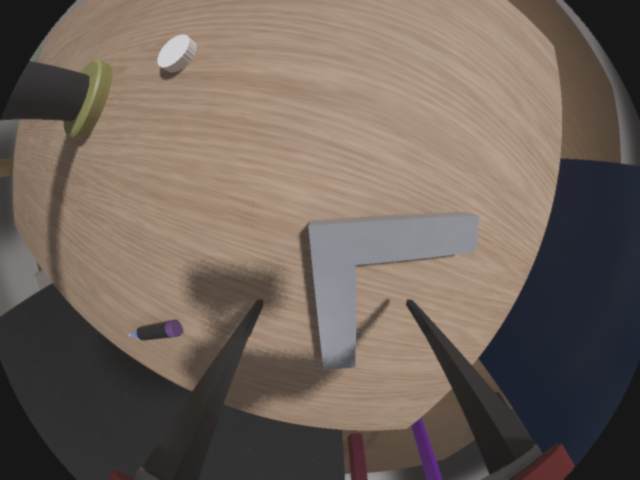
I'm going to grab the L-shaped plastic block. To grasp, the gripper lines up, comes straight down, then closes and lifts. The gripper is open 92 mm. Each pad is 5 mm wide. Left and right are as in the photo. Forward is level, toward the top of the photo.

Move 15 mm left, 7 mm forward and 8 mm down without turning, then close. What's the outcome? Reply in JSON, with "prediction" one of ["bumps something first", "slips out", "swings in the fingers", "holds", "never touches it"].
{"prediction": "holds"}
